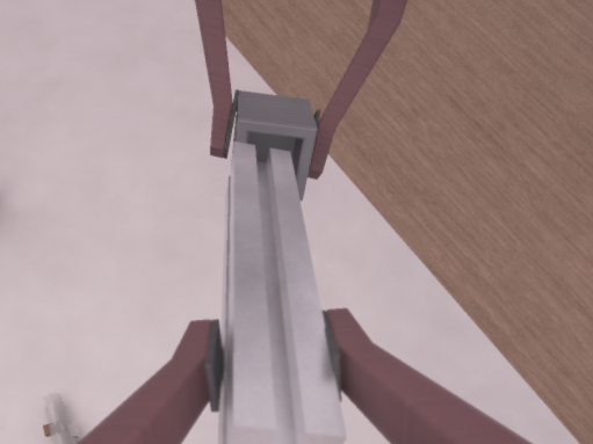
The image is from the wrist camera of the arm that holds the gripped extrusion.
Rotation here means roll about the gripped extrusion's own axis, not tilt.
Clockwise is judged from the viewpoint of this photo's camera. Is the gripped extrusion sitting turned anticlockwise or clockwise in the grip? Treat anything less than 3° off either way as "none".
clockwise

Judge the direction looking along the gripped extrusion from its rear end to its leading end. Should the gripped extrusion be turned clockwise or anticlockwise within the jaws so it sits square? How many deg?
16° anticlockwise

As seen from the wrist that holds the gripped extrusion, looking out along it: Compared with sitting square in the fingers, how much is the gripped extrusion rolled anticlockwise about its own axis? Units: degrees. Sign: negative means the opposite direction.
-16

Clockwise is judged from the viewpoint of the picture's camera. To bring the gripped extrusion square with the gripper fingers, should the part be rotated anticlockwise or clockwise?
anticlockwise
